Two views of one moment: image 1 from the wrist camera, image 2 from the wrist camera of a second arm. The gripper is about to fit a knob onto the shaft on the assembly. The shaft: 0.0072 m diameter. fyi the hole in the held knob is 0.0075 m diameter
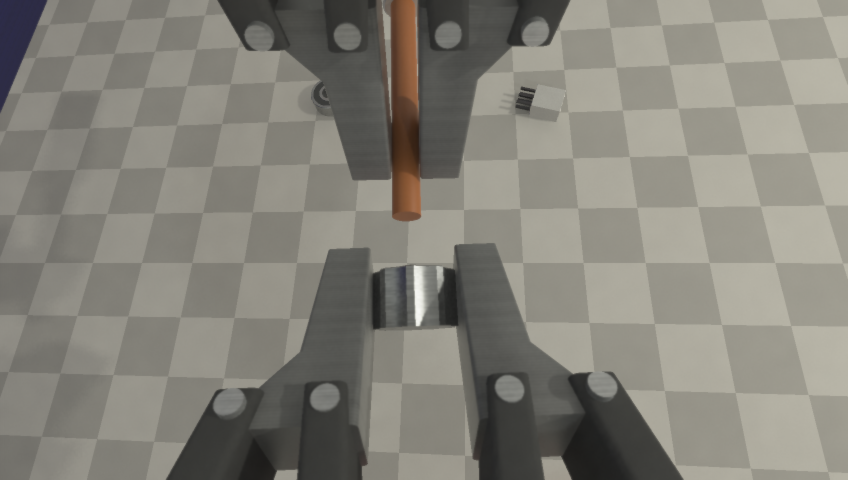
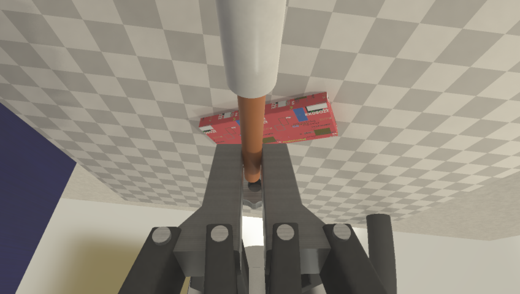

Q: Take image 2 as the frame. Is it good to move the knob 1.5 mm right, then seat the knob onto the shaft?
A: No. That move goes the wrong way. Move the knob 1.5 mm left. Then guide it straight on.
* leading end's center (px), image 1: (414, 272)
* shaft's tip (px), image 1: (406, 216)
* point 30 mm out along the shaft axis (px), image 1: (409, 340)
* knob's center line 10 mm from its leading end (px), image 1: (415, 314)
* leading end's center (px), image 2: (255, 184)
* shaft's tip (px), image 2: (252, 175)
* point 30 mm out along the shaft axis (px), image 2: (252, 193)
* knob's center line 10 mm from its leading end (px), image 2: (255, 189)
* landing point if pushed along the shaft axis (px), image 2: (255, 175)
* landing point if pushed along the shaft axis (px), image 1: (412, 216)

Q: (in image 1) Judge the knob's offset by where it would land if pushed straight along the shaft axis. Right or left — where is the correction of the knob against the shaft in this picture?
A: Left

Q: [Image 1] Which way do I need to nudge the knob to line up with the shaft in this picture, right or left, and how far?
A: Left, 1.5 mm
